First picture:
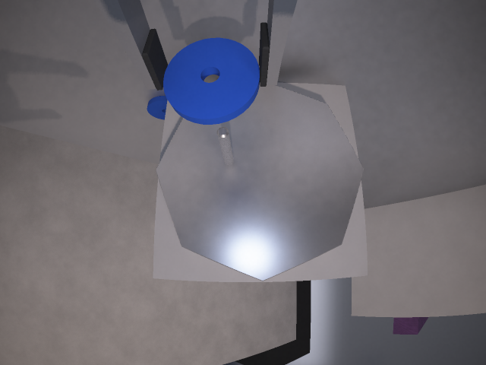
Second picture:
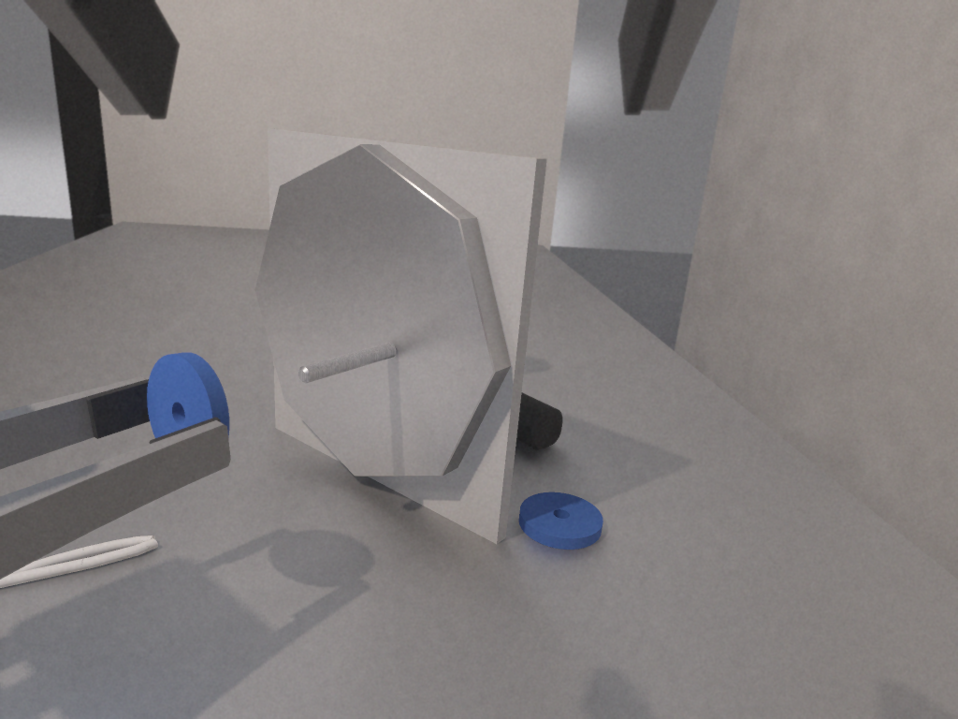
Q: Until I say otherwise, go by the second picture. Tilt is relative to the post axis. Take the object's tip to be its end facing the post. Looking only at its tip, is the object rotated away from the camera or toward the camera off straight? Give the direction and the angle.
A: Away from the camera, 4°

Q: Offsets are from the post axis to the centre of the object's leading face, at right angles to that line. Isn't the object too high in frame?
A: No

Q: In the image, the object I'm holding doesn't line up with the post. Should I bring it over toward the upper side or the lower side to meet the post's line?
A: upper

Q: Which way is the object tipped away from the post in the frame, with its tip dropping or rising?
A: dropping

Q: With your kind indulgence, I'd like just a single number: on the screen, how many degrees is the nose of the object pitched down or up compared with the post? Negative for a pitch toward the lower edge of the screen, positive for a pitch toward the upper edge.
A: -4°

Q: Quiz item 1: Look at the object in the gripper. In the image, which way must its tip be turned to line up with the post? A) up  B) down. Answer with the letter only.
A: A
